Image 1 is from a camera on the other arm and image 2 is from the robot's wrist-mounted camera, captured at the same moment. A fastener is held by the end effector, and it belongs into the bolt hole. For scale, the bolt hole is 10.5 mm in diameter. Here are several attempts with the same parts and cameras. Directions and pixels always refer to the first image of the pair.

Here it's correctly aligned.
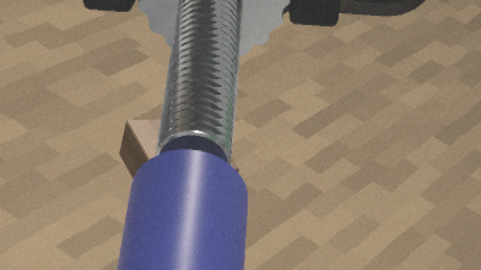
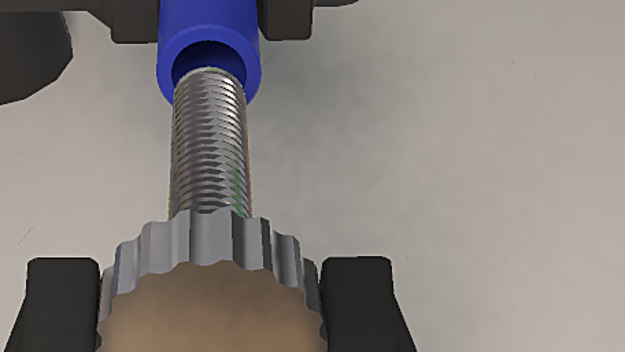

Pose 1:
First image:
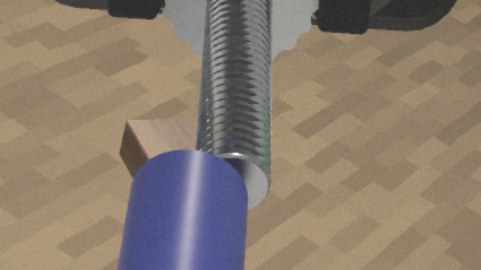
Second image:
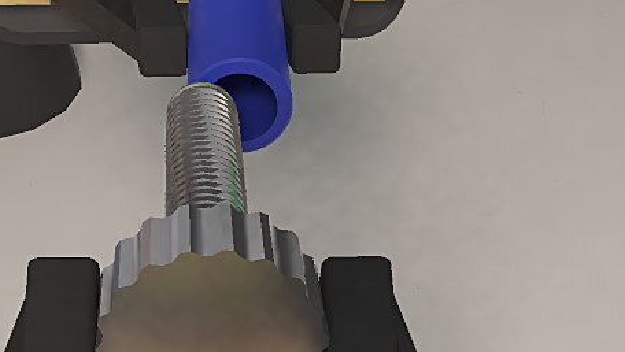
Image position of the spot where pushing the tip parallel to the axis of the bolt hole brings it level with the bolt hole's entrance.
(231, 196)

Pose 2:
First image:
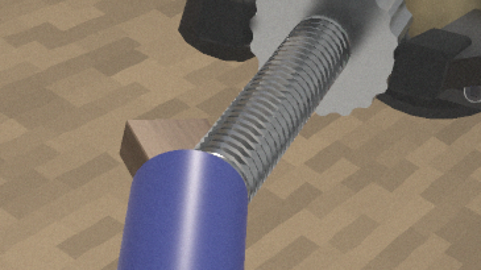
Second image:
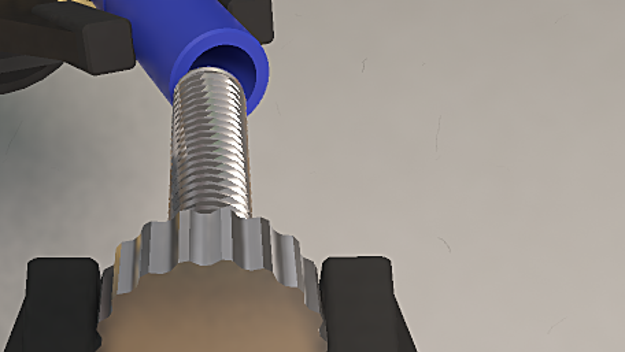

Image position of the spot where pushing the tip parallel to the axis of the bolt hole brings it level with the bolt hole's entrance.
(211, 201)

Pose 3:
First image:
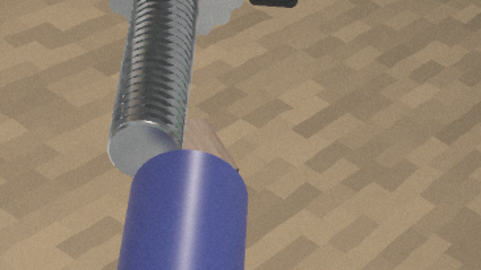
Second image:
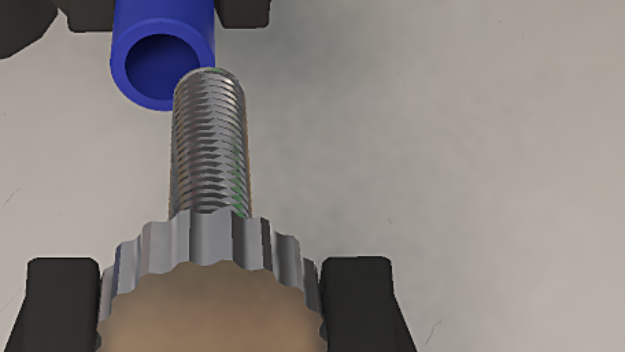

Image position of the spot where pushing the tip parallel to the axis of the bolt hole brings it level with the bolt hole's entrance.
(137, 191)

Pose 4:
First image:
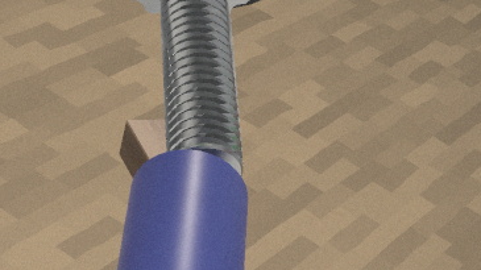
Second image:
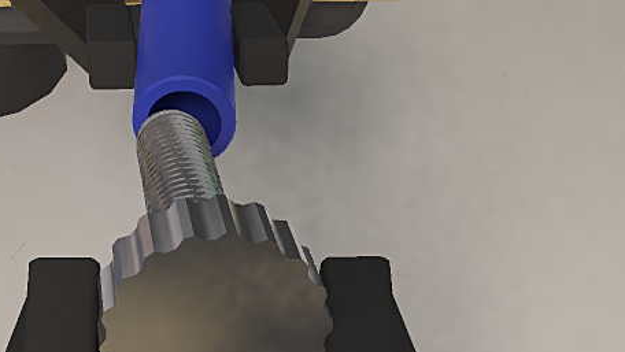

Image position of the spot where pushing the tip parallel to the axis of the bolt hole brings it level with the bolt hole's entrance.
(203, 196)

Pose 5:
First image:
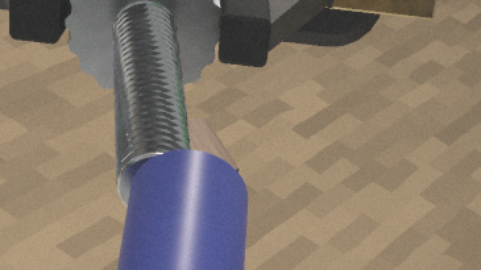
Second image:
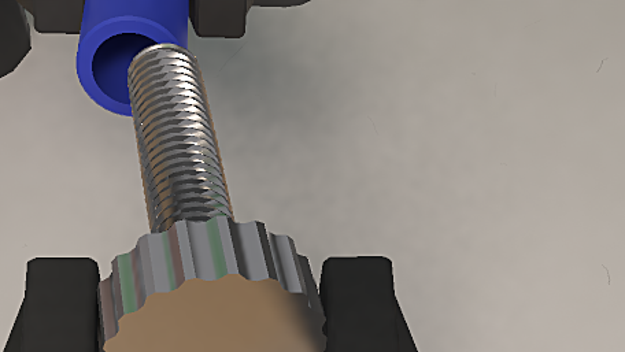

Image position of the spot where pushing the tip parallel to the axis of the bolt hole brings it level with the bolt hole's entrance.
(155, 192)
